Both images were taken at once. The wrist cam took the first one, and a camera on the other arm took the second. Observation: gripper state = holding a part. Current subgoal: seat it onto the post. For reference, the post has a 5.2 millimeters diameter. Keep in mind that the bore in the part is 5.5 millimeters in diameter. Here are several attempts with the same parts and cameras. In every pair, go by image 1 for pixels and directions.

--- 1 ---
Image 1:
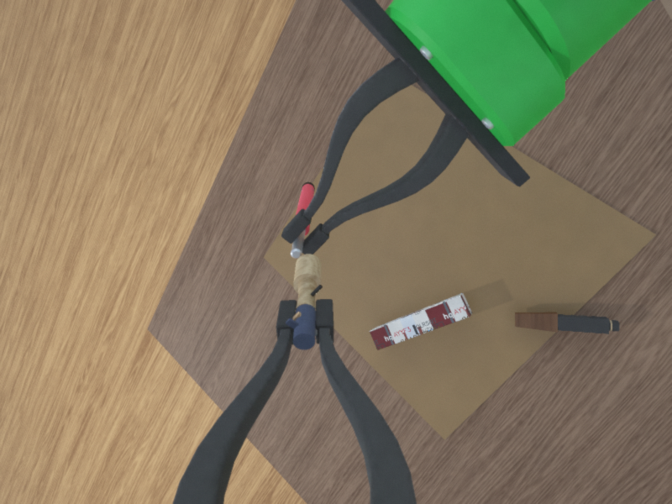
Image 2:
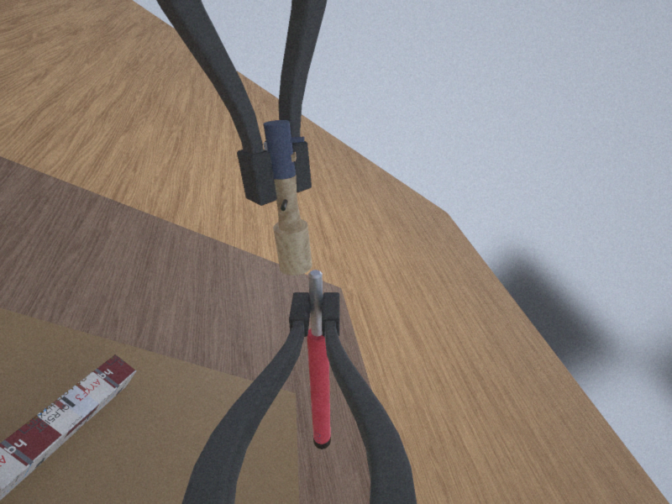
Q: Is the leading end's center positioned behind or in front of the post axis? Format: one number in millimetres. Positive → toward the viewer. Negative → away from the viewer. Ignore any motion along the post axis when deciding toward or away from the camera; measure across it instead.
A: -3
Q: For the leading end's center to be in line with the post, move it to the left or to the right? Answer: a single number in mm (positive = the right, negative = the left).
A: -6

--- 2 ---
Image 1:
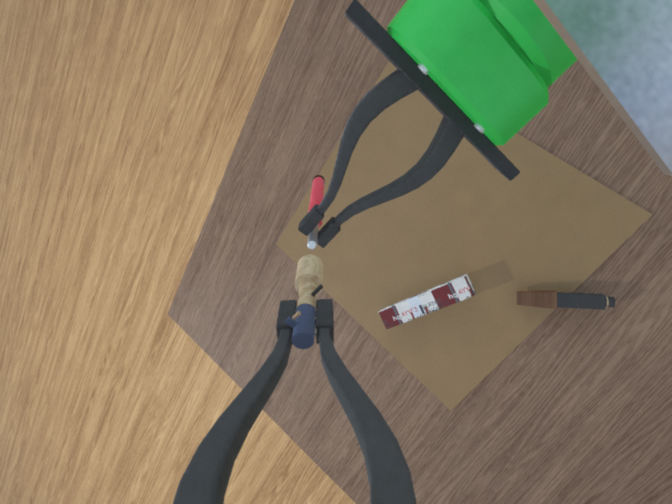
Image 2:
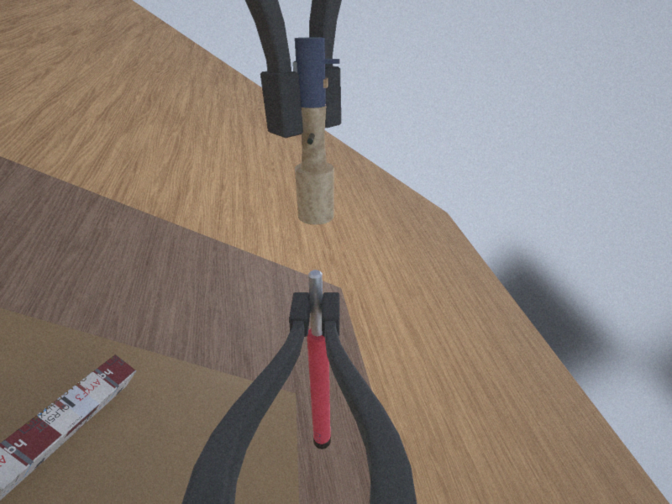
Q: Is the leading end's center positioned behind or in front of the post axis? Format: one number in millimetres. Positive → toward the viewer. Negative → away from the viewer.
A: 3
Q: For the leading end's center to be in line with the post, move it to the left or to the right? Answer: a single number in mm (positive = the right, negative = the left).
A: 0
